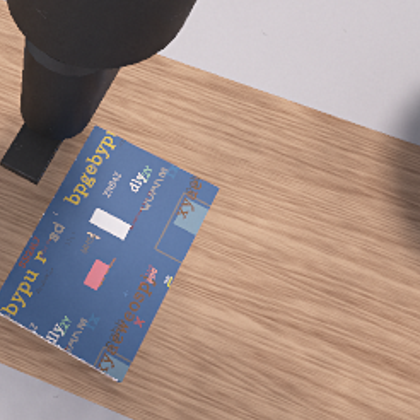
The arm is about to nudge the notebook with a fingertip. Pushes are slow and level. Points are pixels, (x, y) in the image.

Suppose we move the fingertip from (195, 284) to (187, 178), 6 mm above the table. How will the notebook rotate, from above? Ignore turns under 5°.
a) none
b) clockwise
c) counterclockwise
c

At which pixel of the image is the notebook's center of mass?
(105, 248)

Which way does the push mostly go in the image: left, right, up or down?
up
